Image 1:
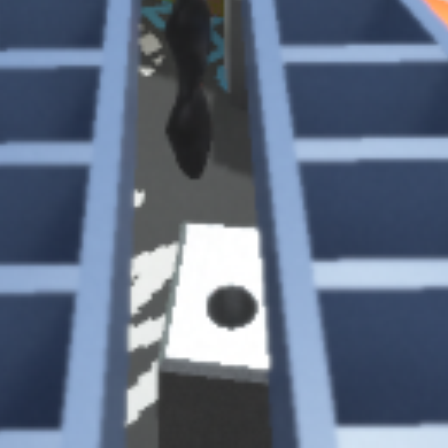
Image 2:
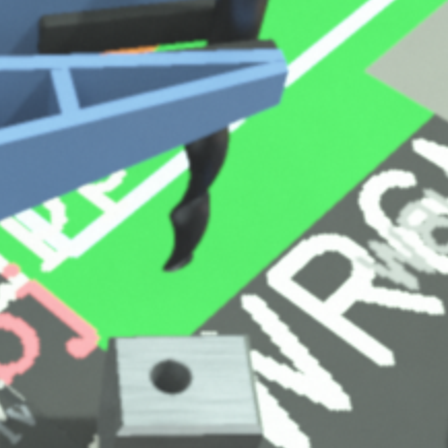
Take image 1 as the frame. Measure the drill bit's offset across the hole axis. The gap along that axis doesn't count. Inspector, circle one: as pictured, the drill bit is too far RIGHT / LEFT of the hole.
Left
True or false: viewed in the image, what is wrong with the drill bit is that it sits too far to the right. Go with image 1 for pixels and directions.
False
